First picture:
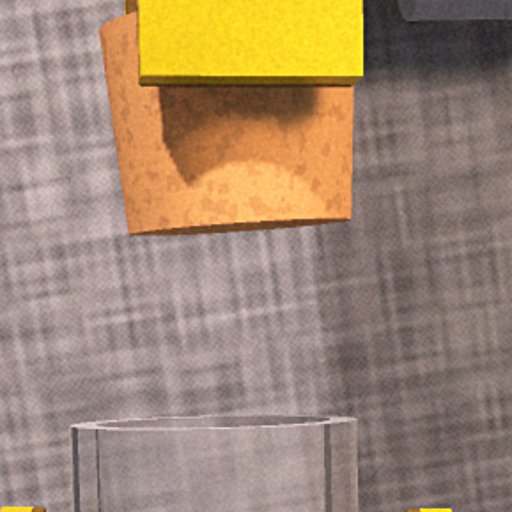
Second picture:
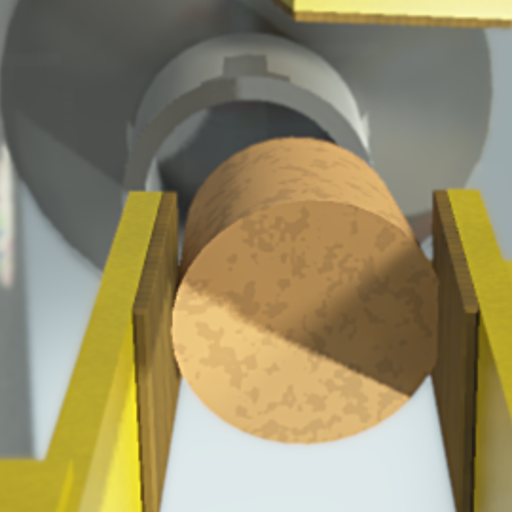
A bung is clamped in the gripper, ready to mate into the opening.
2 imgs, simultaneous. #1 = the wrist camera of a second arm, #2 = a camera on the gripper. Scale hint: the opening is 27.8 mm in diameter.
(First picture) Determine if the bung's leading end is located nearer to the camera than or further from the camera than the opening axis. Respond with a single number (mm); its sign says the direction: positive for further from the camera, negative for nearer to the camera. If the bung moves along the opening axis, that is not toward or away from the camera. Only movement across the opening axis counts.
-4.5
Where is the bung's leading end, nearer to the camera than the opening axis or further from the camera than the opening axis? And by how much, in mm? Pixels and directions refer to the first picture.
nearer, 4.5 mm
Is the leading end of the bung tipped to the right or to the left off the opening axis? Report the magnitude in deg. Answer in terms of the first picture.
right, 2°
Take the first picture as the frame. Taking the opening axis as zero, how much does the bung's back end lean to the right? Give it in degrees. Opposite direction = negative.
-2
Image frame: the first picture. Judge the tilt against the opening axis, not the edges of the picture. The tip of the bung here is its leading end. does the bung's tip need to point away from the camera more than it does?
no
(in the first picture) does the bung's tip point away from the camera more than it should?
yes
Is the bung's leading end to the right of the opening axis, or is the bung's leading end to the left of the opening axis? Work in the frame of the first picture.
right
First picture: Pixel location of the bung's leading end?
(239, 227)
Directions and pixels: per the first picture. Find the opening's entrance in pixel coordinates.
(212, 421)
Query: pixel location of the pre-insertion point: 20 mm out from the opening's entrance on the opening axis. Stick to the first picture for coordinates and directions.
(208, 252)
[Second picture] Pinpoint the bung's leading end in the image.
(292, 238)
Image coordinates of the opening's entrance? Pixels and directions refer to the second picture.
(249, 199)
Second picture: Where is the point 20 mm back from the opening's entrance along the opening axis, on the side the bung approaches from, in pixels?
(251, 255)
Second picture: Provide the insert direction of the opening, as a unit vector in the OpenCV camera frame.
[-0.02, -0.32, 0.95]
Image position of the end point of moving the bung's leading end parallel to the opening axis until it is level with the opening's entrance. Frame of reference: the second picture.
(286, 176)
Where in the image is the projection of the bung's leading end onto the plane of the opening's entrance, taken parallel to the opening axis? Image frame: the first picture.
(244, 422)
